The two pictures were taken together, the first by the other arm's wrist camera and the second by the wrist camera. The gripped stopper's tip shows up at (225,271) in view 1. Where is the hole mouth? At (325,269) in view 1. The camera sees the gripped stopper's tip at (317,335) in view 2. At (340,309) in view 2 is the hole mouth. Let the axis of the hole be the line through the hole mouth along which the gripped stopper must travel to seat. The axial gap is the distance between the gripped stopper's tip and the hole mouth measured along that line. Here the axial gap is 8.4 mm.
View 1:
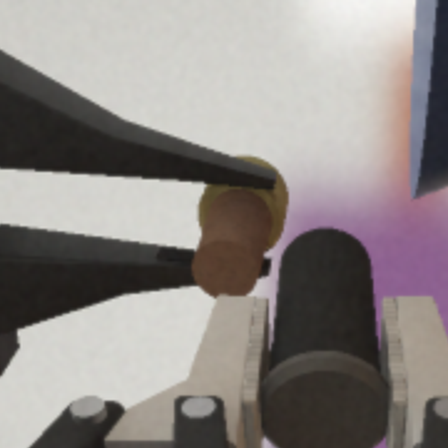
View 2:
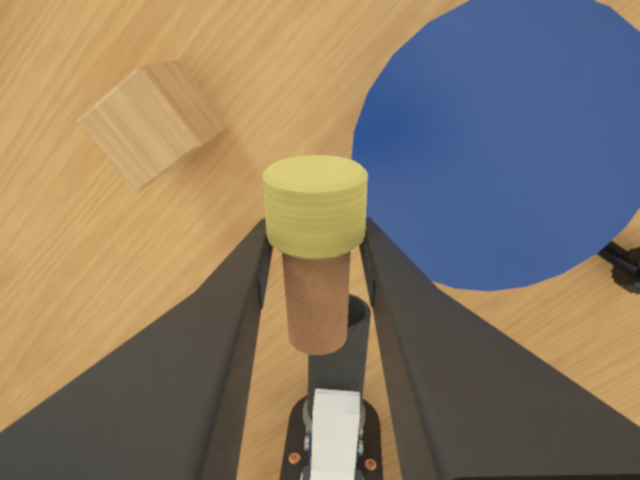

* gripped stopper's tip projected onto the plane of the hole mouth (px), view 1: (221,291)
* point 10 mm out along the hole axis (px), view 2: (341,281)
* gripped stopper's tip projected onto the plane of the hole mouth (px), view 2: (316,360)
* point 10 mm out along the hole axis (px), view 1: (325,246)
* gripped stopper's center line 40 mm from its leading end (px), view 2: (315,180)
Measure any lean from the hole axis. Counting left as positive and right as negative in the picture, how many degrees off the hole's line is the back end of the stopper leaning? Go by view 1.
-2°
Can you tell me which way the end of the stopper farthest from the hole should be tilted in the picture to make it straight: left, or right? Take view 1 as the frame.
Left
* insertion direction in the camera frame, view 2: [-0.02, 0.87, 0.49]
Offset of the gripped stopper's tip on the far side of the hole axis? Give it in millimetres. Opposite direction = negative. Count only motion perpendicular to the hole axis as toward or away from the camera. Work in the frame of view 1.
8
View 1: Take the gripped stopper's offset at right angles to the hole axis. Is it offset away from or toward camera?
Away
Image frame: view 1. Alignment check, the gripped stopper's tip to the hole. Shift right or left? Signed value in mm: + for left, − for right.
-20
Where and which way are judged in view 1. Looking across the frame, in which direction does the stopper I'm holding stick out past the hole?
To the left.
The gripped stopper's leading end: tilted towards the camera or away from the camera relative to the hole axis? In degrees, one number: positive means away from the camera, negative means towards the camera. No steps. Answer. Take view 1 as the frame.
-2
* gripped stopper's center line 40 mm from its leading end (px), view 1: (246,198)
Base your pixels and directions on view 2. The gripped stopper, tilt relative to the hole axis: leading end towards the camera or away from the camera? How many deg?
towards, 2 deg
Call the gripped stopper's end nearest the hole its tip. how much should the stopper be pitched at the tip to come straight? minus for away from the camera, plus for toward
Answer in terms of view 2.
-2°
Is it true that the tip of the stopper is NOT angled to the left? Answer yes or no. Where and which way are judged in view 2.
yes
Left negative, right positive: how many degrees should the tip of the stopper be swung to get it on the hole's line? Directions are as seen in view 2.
-2°
